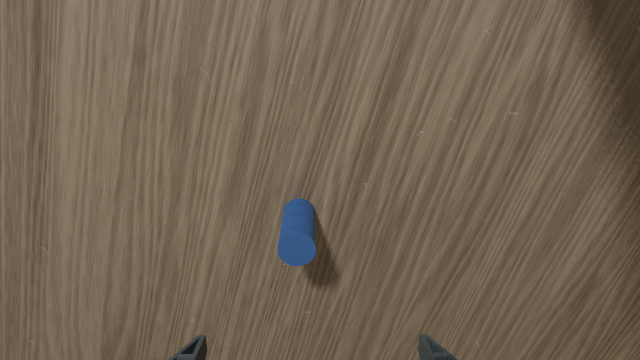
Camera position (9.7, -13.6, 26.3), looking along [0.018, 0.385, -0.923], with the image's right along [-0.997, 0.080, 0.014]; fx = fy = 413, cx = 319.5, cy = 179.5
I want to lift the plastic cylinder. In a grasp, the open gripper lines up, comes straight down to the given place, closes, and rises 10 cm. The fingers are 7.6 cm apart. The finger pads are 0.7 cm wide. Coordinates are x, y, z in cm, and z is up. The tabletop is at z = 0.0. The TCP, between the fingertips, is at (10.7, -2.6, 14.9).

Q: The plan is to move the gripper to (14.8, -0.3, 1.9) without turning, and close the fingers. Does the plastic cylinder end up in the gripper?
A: No.

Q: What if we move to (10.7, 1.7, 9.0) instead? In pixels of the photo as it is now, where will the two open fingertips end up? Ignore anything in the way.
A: (248, 321) and (391, 320)
